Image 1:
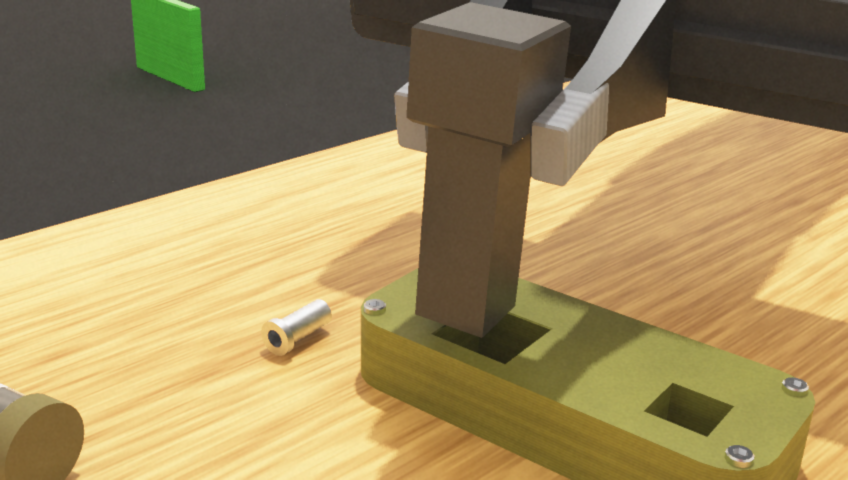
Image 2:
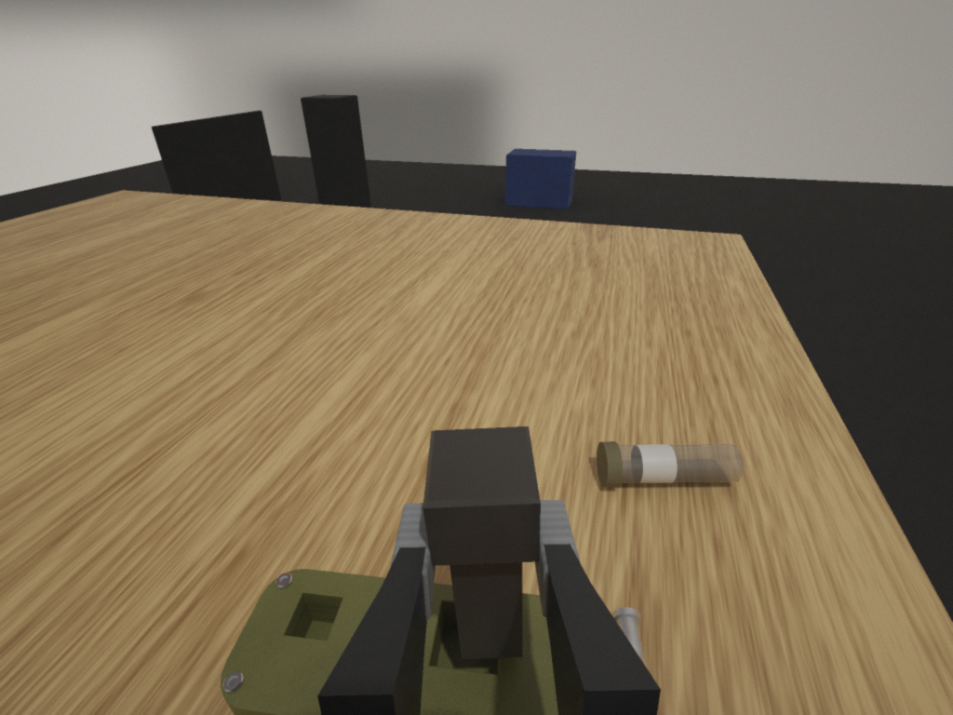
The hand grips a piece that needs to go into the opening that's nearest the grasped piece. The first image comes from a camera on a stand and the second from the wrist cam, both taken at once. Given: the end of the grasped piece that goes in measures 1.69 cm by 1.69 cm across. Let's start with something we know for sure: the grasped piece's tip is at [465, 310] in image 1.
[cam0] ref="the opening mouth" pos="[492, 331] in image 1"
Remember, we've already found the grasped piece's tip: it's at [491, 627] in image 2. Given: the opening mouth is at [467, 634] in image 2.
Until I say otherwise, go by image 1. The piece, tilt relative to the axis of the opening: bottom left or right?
Left
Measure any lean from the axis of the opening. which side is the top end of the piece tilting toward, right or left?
right
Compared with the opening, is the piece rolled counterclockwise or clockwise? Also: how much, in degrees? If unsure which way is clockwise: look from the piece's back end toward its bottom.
8° counterclockwise
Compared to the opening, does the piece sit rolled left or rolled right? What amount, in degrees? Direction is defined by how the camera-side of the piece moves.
8° right
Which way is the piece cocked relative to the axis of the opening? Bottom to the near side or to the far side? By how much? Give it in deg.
1° to the far side
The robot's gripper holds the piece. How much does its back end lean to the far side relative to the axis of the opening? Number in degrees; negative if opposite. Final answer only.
-1
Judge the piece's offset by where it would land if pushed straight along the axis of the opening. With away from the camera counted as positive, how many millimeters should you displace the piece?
-3 mm
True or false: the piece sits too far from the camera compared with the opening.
True
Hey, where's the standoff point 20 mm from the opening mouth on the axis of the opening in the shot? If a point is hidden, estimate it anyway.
[497, 251]
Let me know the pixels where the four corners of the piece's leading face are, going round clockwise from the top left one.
[414, 314], [450, 284], [515, 305], [482, 337]
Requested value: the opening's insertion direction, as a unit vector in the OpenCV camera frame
[-0.03, 0.90, 0.43]
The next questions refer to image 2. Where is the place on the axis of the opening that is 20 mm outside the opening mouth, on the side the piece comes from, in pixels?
[466, 594]
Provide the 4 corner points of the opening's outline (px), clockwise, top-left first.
[441, 600], [502, 607], [497, 674], [429, 665]
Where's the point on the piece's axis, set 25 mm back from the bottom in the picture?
[487, 575]
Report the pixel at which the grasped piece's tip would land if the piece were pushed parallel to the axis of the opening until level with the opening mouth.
[491, 633]
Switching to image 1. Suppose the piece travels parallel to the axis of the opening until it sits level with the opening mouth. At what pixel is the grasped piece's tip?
[465, 323]
